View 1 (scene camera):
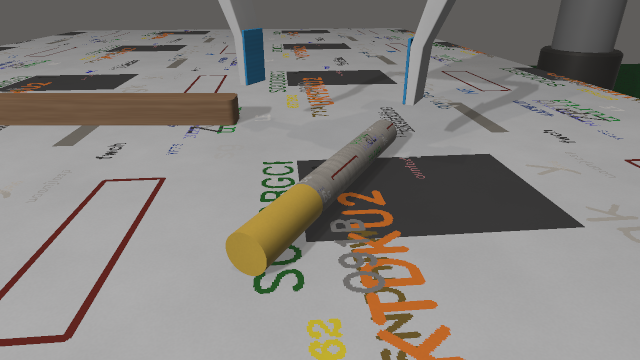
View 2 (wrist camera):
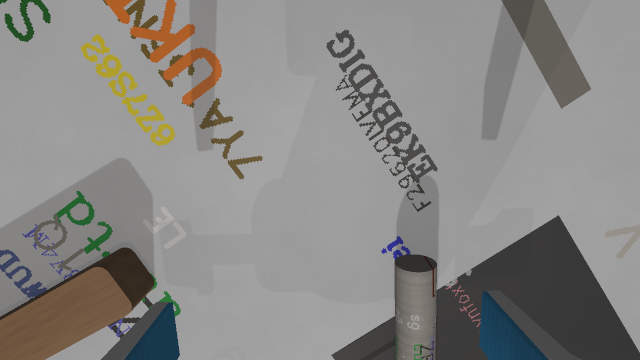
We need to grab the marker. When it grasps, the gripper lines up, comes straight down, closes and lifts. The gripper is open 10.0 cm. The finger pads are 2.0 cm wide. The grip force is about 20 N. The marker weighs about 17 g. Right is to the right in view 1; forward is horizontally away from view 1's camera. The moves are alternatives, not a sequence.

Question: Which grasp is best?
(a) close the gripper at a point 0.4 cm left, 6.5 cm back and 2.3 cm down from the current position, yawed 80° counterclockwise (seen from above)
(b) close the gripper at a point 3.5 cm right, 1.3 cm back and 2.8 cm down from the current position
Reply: (b)
